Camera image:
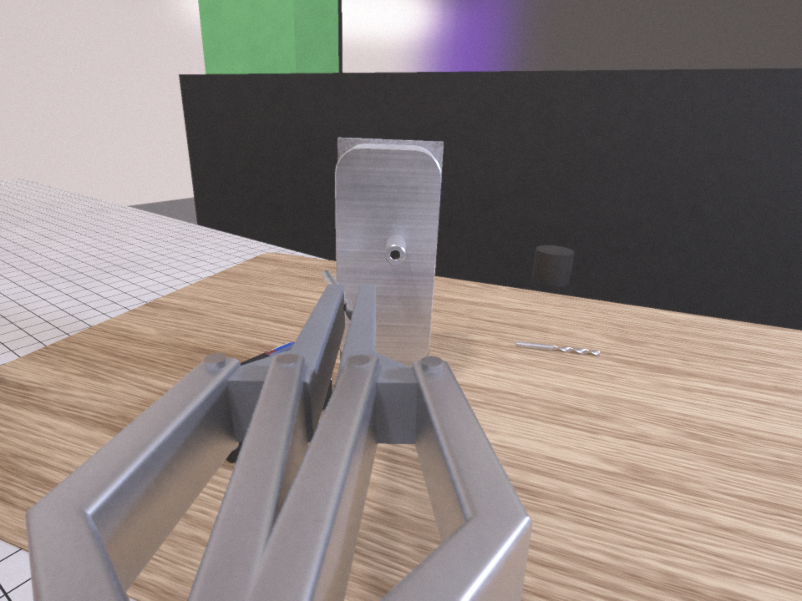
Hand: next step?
Tilt the grasped bit's rear end 16.5° left and 9.1° to the far side, pivoting on its leading end. Move the grasped bit 24.3 mm right and 14.9 mm to the near side. Then slide it straight in.
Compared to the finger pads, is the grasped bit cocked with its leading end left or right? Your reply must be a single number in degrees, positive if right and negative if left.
-18.4
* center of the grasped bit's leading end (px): [326, 274]
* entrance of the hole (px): [395, 255]
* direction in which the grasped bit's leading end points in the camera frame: [-0.31, -0.30, 0.90]
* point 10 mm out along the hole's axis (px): [394, 262]
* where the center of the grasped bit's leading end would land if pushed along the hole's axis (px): [327, 272]
